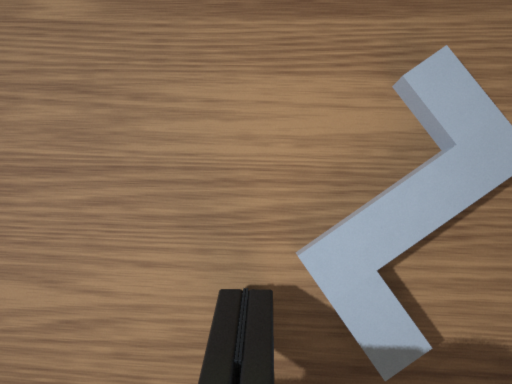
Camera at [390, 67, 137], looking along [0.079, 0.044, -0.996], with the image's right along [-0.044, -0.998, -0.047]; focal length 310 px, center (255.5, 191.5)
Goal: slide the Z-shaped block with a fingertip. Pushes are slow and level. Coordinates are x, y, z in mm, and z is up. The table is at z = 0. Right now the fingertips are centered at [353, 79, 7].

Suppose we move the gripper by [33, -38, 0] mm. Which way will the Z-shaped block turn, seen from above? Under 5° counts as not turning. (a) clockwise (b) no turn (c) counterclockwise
a
